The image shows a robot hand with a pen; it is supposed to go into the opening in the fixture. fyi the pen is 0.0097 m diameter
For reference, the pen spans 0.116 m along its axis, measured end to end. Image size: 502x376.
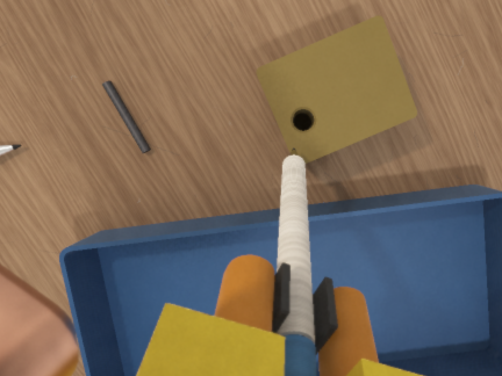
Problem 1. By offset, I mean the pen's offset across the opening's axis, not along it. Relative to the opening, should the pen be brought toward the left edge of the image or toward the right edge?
It should be brought toward the right edge.

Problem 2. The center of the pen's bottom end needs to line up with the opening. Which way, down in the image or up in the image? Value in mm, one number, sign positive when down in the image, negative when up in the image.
-14

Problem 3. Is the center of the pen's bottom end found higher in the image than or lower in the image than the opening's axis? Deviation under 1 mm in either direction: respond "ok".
lower

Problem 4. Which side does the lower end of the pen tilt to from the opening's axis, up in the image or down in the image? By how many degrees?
up, 23.1°

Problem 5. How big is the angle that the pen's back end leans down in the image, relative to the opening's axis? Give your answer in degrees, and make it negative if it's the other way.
23.1

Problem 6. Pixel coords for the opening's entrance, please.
(303, 119)

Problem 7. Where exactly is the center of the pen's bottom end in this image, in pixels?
(293, 148)

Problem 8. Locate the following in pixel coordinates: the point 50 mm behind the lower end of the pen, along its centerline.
(293, 209)

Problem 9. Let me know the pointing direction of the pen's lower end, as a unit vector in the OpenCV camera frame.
[-0.02, -0.53, 0.85]

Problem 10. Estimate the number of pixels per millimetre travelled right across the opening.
2.1

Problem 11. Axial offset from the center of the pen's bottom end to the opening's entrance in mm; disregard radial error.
Hard to tell from nearly end-on: roughly 0 to 13 mm. A side view would help.

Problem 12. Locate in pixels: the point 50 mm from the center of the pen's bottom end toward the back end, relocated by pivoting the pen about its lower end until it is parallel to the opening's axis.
(293, 154)

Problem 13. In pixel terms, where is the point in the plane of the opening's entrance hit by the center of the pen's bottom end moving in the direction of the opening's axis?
(293, 148)
